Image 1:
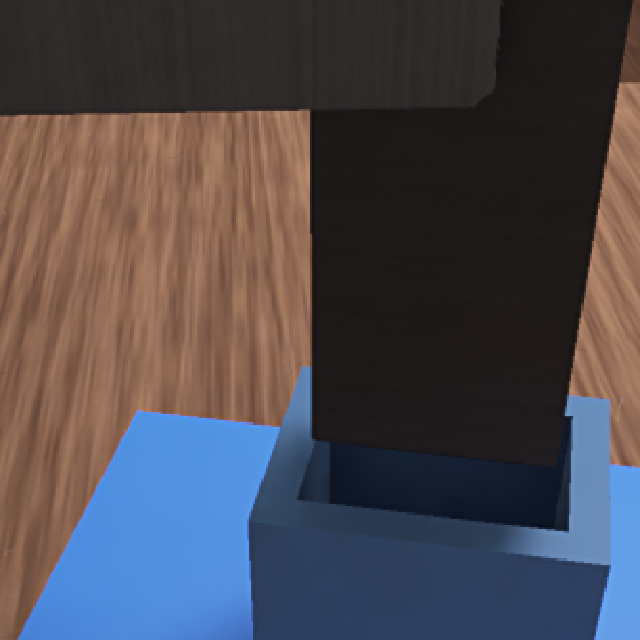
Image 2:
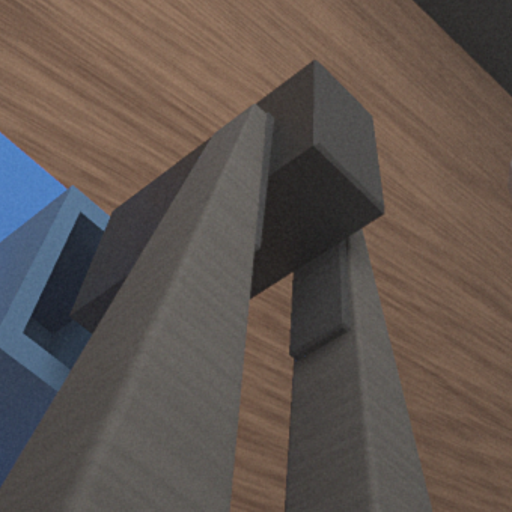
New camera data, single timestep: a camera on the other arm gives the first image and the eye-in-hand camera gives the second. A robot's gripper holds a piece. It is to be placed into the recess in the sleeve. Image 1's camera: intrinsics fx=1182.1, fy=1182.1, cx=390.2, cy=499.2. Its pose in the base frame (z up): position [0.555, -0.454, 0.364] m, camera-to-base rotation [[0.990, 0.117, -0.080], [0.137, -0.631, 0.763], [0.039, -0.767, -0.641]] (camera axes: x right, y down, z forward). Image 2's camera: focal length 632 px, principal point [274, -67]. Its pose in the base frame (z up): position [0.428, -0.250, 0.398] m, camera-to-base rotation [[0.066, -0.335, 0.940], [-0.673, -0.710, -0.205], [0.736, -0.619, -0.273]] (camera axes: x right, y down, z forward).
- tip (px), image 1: [441, 410]
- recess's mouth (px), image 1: [441, 456]
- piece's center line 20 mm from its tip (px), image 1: [451, 281]
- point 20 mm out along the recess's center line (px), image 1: [451, 337]
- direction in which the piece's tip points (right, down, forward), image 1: [-0.04, 0.77, 0.64]
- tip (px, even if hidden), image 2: [122, 285]
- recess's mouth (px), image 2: [92, 296]
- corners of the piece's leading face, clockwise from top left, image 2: [111, 216], [164, 260], [134, 366], [70, 316]
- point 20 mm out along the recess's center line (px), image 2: [145, 259]
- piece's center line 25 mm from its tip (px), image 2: [190, 238]
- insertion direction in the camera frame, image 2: [-0.74, 0.62, 0.27]
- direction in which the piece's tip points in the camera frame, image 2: [-0.74, 0.62, 0.27]
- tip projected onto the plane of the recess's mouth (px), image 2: [97, 302]
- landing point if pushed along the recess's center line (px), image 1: [436, 464]
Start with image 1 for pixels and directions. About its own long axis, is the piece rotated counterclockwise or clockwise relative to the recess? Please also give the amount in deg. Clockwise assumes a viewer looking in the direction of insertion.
0°
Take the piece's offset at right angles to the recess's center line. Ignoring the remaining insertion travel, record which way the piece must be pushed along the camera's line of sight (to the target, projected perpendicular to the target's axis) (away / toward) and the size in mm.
Away, 1.9 mm
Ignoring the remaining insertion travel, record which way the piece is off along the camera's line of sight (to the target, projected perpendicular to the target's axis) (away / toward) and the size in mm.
Toward, 1.9 mm
